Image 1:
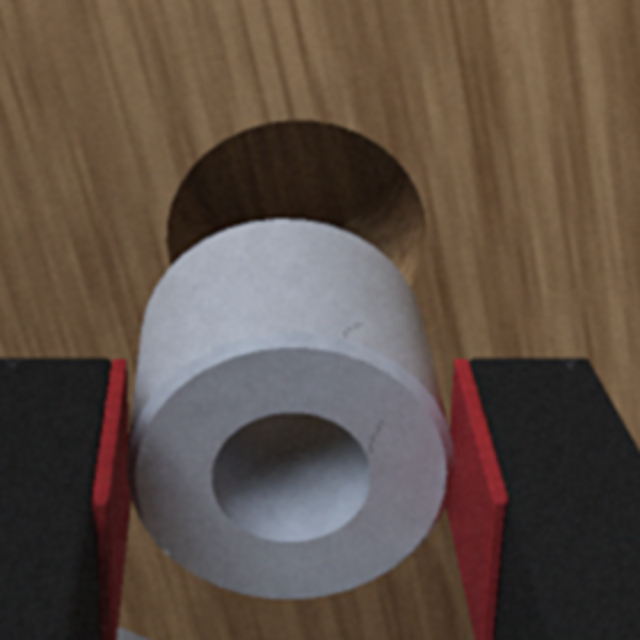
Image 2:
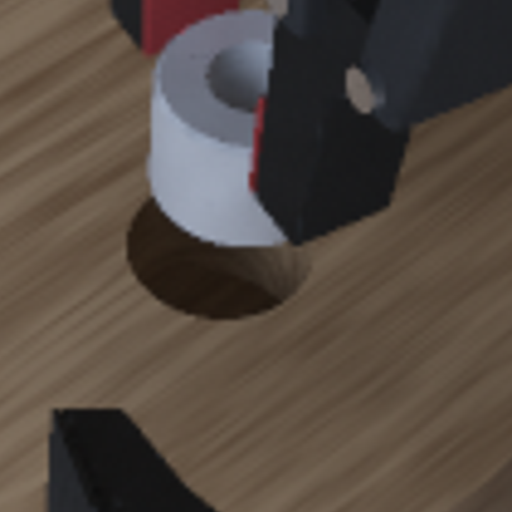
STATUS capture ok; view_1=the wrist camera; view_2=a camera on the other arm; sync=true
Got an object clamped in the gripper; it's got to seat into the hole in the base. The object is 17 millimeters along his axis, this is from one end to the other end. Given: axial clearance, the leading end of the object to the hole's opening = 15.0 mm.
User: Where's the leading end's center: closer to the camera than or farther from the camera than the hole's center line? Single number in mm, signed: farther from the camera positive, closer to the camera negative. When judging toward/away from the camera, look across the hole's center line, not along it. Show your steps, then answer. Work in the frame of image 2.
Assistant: Image 2: leading end at (245, 173), hole at (219, 245)
Image 1: leading end at (282, 344), hole at (296, 237)
Let g be the gap along the axis, d the offset away from image 2's camera, and s the offset to the right in image 2
s ≈ 2.4 mm
In image 2 it looks 9.3 mm out along the axis: 0.65 g + 0.76 d - 0.01 s = 9.3
In image 1 it looks -2.0 mm across the axis (right is positive): 0.76 d - 0.65 s = -2.0
Solving: g = 15.0 mm, d = -0.6 mm
Answer: -0.6

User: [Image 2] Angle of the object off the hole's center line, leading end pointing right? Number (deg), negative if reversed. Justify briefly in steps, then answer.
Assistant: Leading end at (245, 173)
10 mm back along its center line: (251, 116)
If it were straight, that would be at (251, 116)
The difference has a component of 0.0 px right
At about 8.2 px/mm, that's 0.0 / 8.2 = 0.0 mm
Its back end leans asin(0.0 / 10) = 0° that way
Answer: 0

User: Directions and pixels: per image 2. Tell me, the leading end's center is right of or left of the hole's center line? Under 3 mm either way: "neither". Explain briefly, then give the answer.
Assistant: Leading end at (245, 173), hole at (219, 245)
Gap along the axis ≈ 15.0 mm
Pushed straight in, it lands at (237, 250)
Its miss has a component of 17.7 px right
Scale that way ≈ 7.48 px/mm
Offset = 17.7 / 7.48 = 2.4 mm
Answer: neither
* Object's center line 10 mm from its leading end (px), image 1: (287, 419)
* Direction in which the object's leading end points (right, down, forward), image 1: [0.00, -0.34, 0.94]
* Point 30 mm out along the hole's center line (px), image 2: (235, 81)
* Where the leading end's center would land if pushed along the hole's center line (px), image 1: (277, 252)
